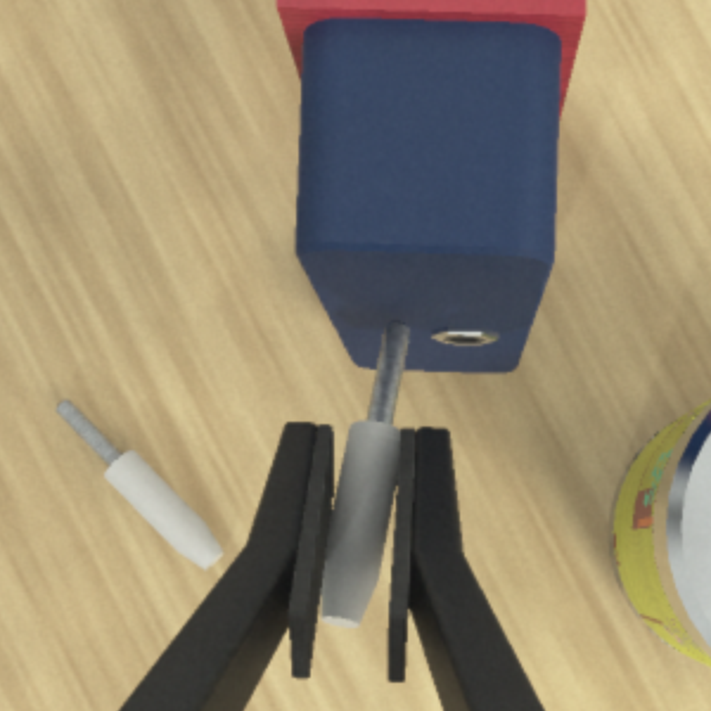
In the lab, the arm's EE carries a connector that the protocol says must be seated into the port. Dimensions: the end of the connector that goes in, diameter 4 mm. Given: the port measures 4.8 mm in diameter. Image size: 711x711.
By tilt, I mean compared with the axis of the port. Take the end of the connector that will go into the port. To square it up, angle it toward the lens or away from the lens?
Toward the lens
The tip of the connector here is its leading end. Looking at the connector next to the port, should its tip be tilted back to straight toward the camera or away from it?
Its tip should be tilted back toward the camera.
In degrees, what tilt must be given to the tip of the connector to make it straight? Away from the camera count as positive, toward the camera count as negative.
-17°
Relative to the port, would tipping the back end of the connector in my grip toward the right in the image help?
Yes
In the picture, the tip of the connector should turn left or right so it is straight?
left
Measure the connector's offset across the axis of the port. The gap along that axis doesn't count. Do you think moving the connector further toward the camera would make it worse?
Yes
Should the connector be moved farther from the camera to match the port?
Yes
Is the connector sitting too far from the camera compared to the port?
No
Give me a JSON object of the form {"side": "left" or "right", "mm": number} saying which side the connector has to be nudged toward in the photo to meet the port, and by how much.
{"side": "right", "mm": 10.6}
